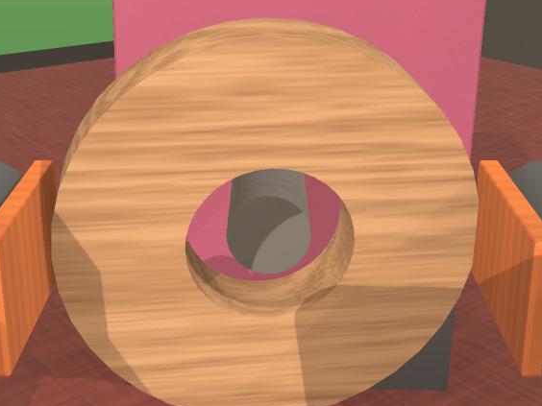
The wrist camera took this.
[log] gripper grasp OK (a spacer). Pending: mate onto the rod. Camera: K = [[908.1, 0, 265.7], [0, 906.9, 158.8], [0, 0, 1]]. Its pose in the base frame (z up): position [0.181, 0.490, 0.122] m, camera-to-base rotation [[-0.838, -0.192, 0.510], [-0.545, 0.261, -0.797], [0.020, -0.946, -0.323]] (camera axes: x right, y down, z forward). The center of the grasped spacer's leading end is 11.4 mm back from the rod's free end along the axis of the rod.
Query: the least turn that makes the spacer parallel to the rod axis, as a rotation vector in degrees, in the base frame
[4, 3, -7]
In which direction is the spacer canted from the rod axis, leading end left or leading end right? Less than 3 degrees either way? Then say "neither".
left
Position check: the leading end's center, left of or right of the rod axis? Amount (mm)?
left, 0.9 mm
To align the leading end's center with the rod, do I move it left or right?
right
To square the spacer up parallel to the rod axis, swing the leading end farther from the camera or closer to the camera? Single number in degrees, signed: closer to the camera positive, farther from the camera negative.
-5.0
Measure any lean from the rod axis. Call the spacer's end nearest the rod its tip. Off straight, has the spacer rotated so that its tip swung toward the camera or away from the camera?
Toward the camera
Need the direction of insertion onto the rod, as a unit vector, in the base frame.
[0.54, -0.84, 0.00]
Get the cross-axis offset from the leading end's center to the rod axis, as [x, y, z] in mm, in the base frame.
[-0.9, -0.6, -8.3]
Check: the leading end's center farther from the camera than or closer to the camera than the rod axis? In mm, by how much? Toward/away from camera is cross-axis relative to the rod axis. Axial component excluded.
closer, 8.3 mm
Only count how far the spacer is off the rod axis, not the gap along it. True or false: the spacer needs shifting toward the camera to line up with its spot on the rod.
False
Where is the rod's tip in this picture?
(268, 235)
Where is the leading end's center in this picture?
(262, 212)
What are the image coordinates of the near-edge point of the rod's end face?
(268, 196)
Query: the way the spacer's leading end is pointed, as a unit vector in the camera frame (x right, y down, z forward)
[-0.12, -0.40, 0.91]
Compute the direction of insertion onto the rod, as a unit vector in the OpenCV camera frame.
[0.00, -0.32, 0.95]
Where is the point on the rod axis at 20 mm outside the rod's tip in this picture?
(268, 298)
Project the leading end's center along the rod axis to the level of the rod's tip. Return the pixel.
(262, 183)
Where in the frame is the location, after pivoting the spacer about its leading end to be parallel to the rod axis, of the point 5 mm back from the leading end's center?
(261, 227)
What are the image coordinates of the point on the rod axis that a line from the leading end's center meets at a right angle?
(268, 269)
